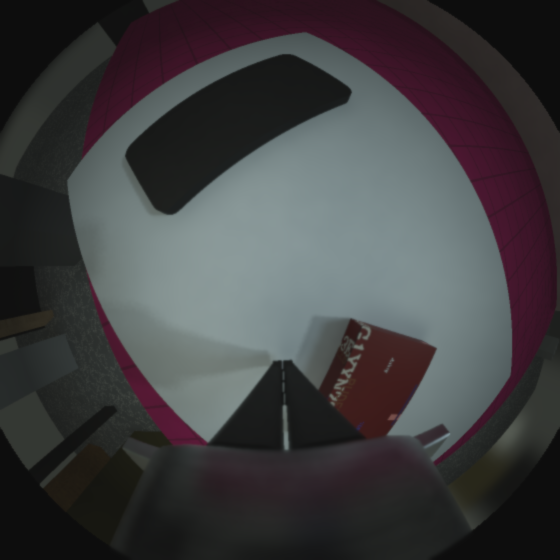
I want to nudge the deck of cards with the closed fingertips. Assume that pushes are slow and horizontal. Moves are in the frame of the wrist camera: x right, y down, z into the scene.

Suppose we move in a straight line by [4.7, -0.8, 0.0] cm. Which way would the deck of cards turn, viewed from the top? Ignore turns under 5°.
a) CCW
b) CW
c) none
b

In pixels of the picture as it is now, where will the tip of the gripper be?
[368, 348]

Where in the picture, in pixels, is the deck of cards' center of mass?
[367, 395]
